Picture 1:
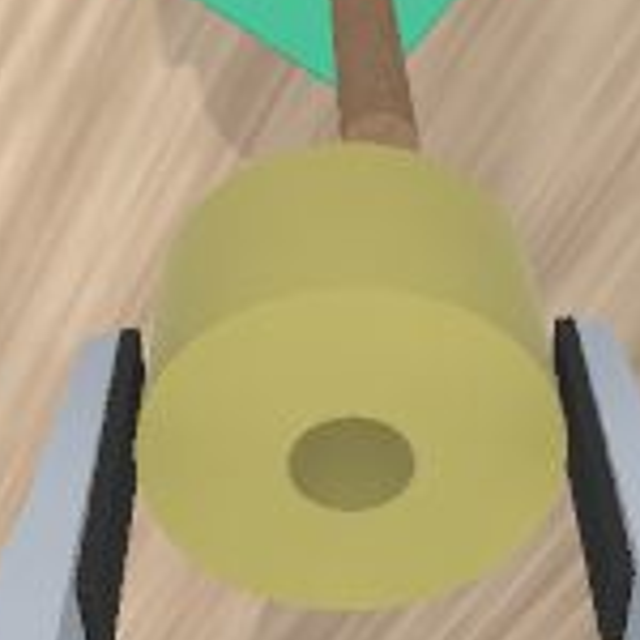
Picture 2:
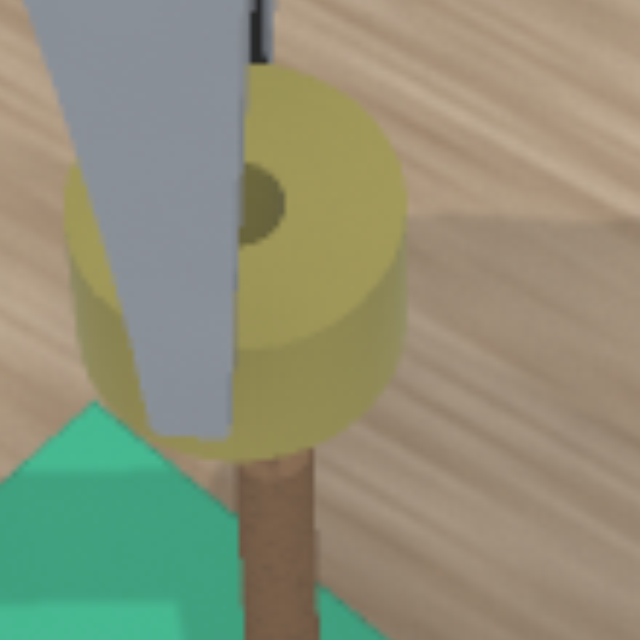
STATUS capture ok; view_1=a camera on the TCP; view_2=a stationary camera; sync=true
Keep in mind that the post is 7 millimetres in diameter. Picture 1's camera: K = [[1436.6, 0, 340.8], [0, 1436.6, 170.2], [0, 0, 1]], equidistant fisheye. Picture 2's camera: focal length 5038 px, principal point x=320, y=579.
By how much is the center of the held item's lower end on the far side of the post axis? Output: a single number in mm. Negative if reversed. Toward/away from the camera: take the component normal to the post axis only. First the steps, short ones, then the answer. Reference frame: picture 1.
Picture 1: leading end at x=346, y=304, post at x=381, y=154
Picture 2: leading end at x=241, y=320, post at x=272, y=438
Let g be the gap along the axis, d the offset away from picture 1's camera, and s the offset to the right in picture 1
s ≈ -3.9 mm
In picture 1 it looks 10.6 mm out along the axis: 0.49 g + 0.87 d + 0.03 s = 10.6
In picture 2 it looks -2.1 mm across the axis (right is positive): 1.0 d + 0.07 s = -2.1
Solving: g = 25.1 mm, d = -1.8 mm
=> -1.8
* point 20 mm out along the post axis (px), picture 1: x=397, y=281
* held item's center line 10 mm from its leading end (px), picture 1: x=349, y=390
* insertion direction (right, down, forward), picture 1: [-0.04, -0.50, 0.87]
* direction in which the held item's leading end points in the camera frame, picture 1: [-0.01, -0.50, 0.87]
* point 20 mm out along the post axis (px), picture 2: x=266, y=313
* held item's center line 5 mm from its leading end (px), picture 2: x=239, y=288
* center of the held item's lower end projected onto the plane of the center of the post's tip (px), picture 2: x=250, y=476
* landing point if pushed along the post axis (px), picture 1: x=335, y=141
